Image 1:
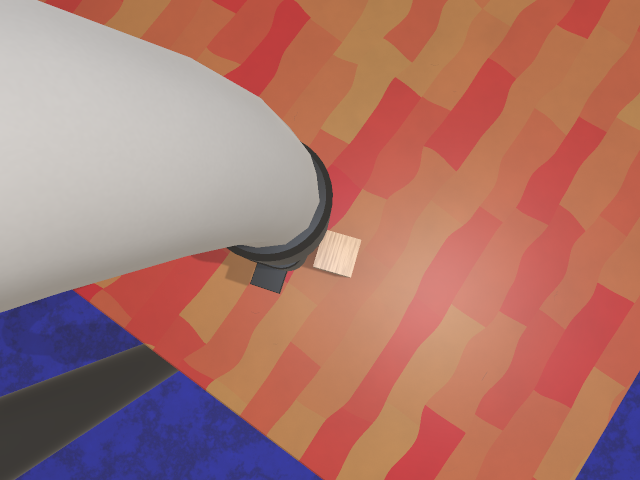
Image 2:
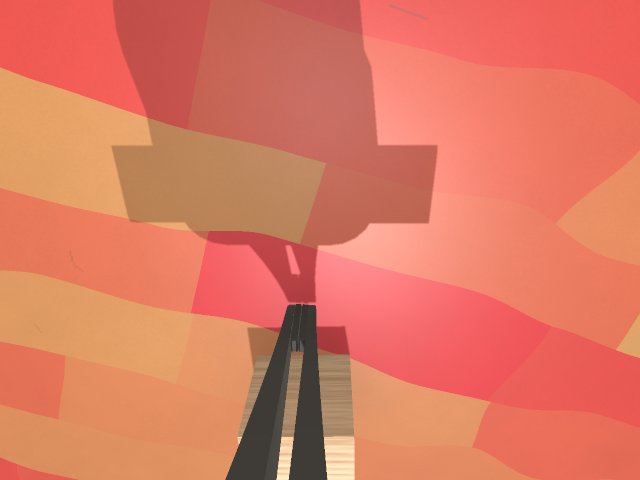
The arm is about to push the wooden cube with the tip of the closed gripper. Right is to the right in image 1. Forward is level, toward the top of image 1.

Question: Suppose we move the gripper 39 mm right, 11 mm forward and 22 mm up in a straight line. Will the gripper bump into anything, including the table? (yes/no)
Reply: yes
